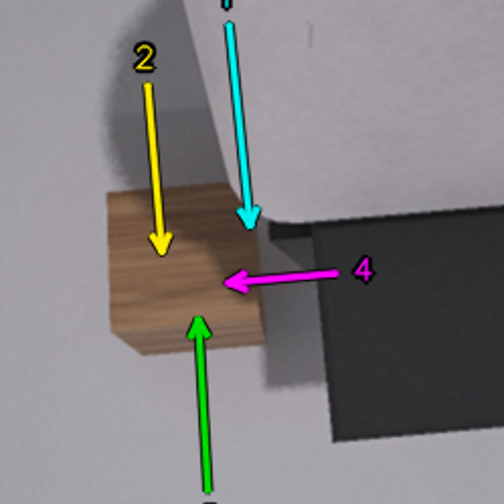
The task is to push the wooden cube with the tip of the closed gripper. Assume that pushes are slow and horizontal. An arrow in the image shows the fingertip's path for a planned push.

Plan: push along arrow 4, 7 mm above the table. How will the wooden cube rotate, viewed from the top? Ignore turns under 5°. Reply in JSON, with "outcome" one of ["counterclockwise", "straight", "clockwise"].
{"outcome": "straight"}
